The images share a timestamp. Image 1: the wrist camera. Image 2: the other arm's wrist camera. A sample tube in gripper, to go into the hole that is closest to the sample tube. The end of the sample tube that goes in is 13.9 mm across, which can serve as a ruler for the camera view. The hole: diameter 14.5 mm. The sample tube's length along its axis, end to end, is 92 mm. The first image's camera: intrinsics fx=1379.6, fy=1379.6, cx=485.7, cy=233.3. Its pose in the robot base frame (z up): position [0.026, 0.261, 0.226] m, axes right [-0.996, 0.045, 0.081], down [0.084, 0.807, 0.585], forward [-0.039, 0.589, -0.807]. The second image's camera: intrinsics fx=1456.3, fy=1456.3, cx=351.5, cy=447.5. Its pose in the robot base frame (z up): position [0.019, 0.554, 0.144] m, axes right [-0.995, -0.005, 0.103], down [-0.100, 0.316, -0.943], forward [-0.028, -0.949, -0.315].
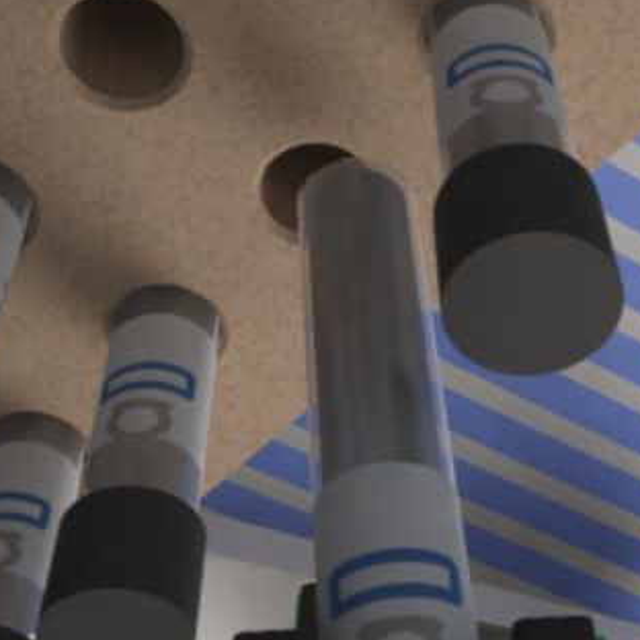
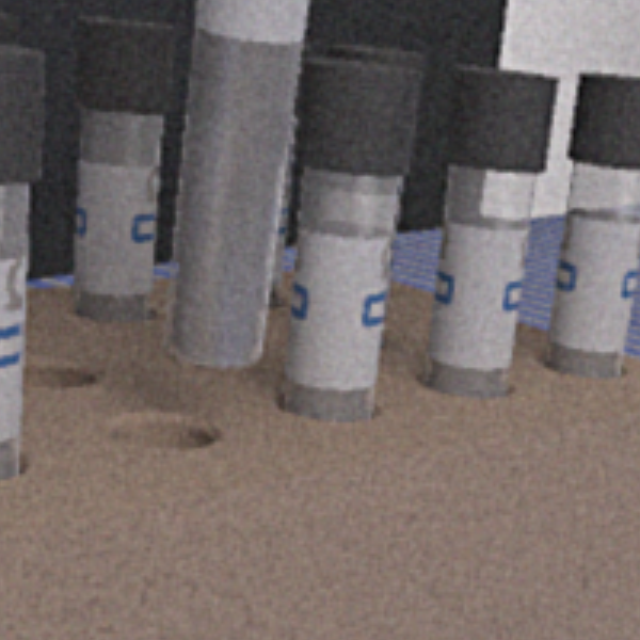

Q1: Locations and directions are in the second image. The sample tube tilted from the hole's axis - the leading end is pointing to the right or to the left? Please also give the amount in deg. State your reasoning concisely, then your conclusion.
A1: Leading end at (211, 353)
30 mm back along its center line: (236, 146)
If it were straight, that would be at (228, 140)
The difference has a component of 7.9 px to the right
At about 7.48 px/mm, that's 7.9 / 7.48 = 1.1 mm
Its tail end leans asin(1.1 / 30) = 2° that way, so its leading end points to the left
Final answer: Left, 2 deg
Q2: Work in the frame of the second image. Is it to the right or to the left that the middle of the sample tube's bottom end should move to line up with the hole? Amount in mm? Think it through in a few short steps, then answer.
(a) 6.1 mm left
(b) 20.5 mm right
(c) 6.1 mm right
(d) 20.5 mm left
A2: Leading end at (211, 353), hole at (163, 430)
Gap along the axis ≈ 10.1 mm
Pushed straight in, it lands at (206, 421)
Its miss has a component of 42.9 px to the right
Scale that way ≈ 7.08 px/mm
Offset = 42.9 / 7.08 = 6.1 mm
Final answer: a
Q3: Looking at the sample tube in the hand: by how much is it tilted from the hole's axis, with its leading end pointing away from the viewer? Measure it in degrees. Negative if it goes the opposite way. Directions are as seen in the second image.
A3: 7
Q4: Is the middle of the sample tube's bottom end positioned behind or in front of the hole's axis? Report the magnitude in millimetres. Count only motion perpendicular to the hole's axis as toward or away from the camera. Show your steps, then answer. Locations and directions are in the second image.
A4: The second image: leading end at (211, 353), hole at (163, 430)
The first image: leading end at (355, 198), hole at (316, 195)
Let g be the gap along the axis, d the offset away from the second image's camera, and s the offset to the right in the second image
s ≈ 6.1 mm
In the second image it looks 11.2 mm out along the axis: 0.95 g + 0.31 d = 11.2
In the first image it looks 0.2 mm out along the axis: 0.56 g - 0.8 d - 0.19 s = 0.2
Solving: g = 10.0 mm, d = 5.3 mm
Final answer: Behind, 5.3 mm
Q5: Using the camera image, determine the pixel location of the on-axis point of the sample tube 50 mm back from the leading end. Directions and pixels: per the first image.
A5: (389, 549)
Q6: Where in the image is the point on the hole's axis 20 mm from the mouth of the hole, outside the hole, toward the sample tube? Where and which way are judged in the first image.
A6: (313, 292)
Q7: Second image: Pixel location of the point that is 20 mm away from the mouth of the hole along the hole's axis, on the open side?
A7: (172, 290)
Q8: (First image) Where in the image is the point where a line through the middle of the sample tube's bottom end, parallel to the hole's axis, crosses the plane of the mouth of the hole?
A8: (355, 152)
